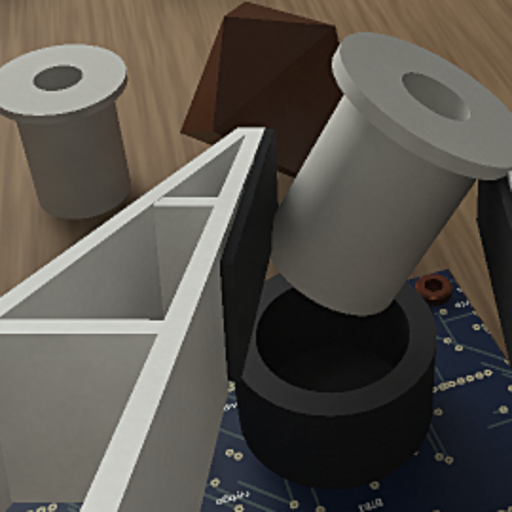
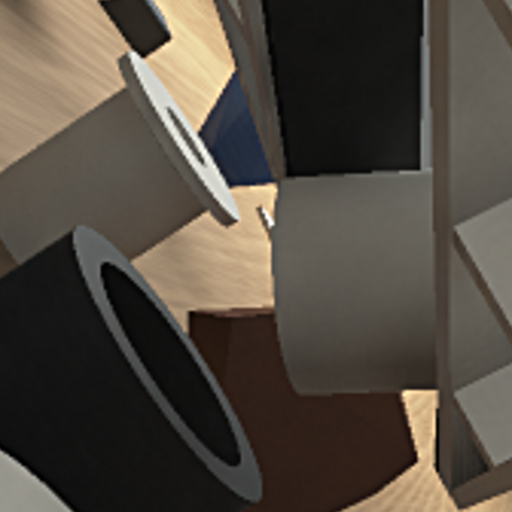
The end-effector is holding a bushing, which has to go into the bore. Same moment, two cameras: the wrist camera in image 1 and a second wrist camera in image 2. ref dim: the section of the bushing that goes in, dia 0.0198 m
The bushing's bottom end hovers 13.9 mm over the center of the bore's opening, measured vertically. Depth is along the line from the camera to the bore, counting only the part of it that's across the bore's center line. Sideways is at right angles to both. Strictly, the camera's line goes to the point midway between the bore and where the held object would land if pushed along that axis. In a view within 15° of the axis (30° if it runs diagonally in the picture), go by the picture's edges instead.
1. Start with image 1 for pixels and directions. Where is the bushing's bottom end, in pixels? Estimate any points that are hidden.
(331, 261)

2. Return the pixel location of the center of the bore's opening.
(332, 331)

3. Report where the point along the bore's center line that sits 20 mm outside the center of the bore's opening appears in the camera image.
(328, 227)

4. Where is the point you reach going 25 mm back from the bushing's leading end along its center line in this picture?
(422, 118)

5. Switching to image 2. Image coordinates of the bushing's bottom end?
(295, 288)

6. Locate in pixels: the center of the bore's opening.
(173, 365)

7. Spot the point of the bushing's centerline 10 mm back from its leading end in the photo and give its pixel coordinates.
(400, 283)

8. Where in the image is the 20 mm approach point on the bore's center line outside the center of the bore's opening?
(349, 252)

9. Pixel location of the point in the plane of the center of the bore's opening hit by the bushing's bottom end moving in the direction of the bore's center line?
(173, 366)

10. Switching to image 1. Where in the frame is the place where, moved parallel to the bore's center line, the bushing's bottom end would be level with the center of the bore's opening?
(333, 331)

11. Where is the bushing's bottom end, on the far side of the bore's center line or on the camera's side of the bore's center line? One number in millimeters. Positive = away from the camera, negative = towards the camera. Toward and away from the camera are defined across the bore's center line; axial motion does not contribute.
-0.1

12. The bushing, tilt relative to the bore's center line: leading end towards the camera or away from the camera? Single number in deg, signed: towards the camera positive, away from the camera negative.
4

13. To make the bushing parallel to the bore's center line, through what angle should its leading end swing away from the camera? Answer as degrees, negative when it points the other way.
4

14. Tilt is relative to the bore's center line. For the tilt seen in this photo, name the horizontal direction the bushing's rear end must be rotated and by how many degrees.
Left, 29°
